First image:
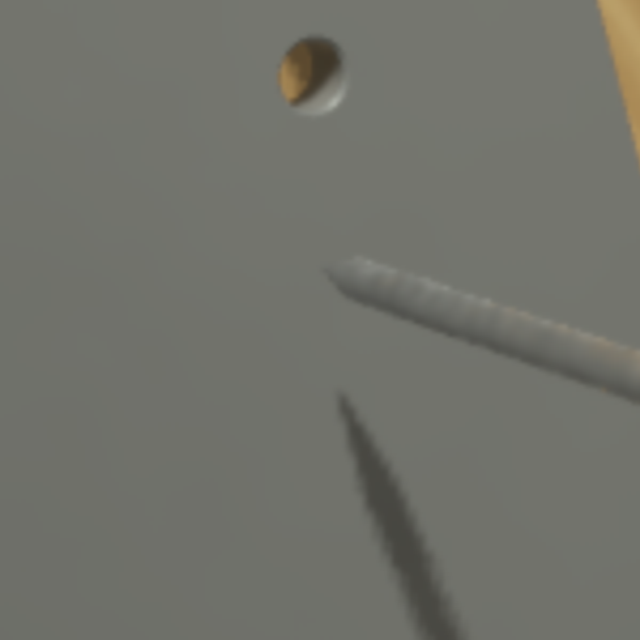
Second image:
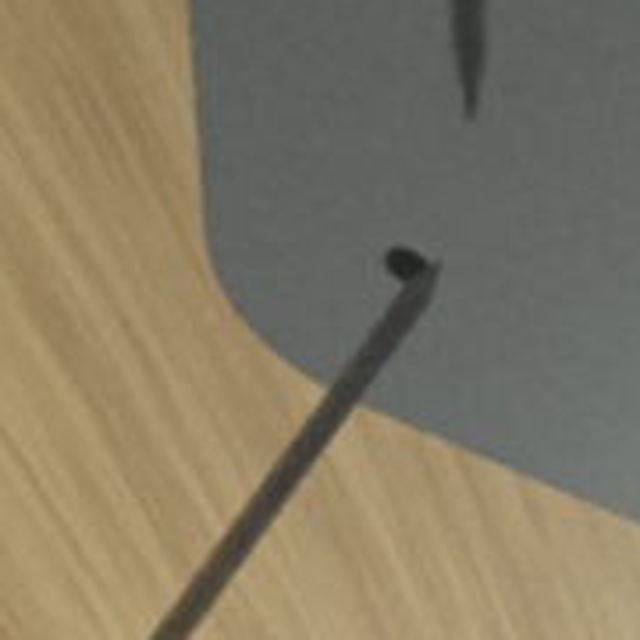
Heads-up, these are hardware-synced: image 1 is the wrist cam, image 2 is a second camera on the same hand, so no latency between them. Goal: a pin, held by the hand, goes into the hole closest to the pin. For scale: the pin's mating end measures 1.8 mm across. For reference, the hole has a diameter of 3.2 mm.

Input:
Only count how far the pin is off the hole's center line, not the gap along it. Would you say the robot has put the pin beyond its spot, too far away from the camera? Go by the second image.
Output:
No
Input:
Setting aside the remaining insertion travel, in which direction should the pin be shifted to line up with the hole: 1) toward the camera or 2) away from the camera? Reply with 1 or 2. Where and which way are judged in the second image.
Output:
2
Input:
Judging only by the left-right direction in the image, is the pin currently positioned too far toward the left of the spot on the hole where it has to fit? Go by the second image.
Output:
No
